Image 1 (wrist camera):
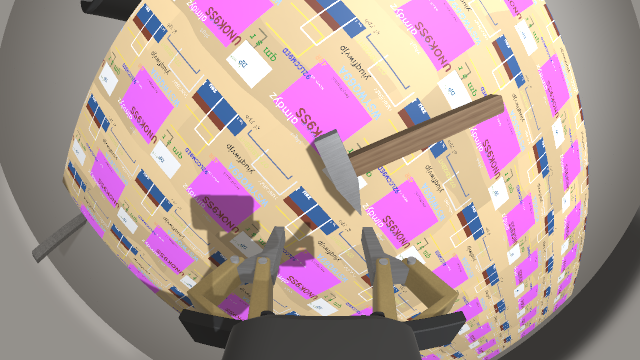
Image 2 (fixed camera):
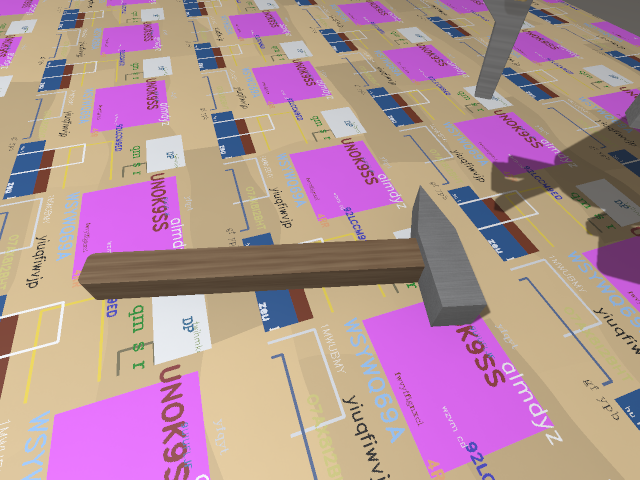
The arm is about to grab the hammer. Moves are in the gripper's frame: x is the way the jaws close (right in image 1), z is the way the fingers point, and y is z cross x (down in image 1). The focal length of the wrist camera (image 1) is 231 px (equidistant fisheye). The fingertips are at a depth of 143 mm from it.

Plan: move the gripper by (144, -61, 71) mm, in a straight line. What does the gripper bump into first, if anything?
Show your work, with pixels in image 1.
Path of the gripper's tip: (323, 234) to (472, 130)
Height above the table: 109 mm to 38 mm
Nothing is in the way.
Answer: Nothing
